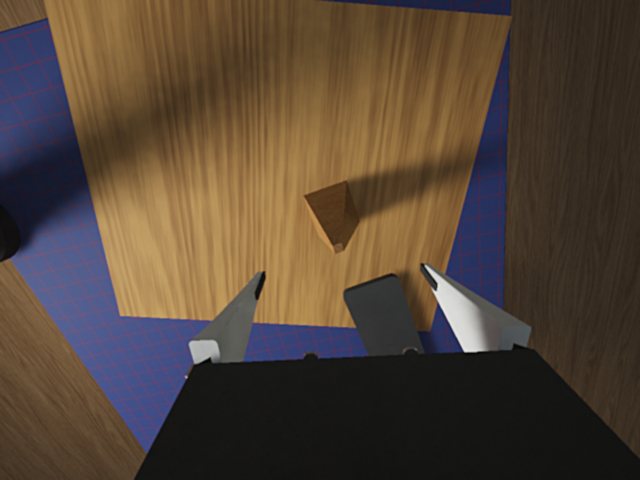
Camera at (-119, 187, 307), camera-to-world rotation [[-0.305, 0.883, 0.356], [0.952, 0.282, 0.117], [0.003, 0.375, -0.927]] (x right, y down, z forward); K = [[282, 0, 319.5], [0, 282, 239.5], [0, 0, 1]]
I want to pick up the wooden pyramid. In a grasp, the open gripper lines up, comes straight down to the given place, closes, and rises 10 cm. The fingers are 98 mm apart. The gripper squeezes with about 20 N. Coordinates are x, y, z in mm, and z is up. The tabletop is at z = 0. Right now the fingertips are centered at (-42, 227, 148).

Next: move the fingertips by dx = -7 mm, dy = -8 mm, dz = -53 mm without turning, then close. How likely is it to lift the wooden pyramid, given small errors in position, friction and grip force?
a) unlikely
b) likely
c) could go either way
a

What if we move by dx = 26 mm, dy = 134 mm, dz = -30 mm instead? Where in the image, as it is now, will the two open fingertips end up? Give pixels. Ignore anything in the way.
(423, 326) and (543, 321)

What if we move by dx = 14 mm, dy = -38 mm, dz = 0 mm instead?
(203, 276) and (356, 268)

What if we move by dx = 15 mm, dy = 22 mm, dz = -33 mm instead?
(295, 277) and (422, 270)

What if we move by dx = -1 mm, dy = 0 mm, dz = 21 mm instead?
(259, 290) and (433, 282)
